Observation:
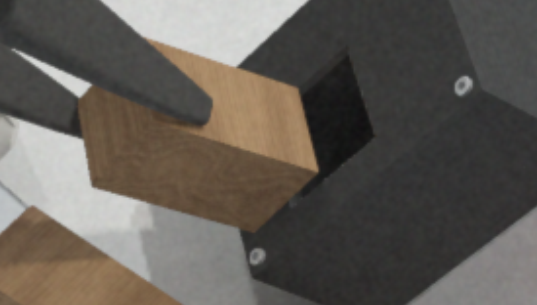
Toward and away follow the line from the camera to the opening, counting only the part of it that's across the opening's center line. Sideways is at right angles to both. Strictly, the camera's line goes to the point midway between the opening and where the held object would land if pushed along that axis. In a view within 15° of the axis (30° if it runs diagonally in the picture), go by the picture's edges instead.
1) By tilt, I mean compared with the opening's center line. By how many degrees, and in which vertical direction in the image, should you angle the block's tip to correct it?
5.5° down
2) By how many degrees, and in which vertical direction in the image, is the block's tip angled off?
5.5° up
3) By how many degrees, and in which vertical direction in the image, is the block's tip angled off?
5.5° up
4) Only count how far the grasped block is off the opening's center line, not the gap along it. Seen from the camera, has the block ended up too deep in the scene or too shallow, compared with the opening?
Too deep
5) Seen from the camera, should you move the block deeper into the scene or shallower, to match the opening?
Shallower
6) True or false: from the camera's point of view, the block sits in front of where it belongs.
False
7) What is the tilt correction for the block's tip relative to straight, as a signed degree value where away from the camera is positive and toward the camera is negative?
+4.3°
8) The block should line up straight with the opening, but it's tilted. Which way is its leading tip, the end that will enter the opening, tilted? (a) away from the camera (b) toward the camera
b
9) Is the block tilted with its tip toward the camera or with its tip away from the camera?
It's tilted 4.3° with its tip toward the camera.
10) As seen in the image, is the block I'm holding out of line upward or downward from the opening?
downward
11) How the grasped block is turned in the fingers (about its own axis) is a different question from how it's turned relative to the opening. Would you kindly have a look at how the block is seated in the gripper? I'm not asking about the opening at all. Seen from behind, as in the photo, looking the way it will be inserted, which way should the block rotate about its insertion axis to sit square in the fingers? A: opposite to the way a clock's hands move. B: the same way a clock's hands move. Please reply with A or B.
B
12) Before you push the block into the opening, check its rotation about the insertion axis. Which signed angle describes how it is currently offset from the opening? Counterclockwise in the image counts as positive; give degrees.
-2.8°
